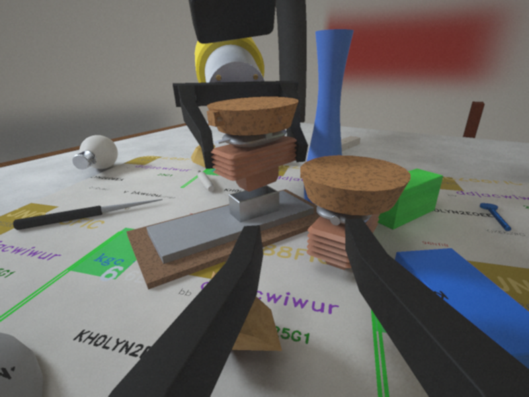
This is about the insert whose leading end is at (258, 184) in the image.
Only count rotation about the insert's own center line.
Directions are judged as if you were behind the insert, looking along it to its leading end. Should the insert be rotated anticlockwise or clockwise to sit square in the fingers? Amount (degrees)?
28 degrees clockwise
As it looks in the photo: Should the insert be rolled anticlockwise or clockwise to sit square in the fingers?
Clockwise
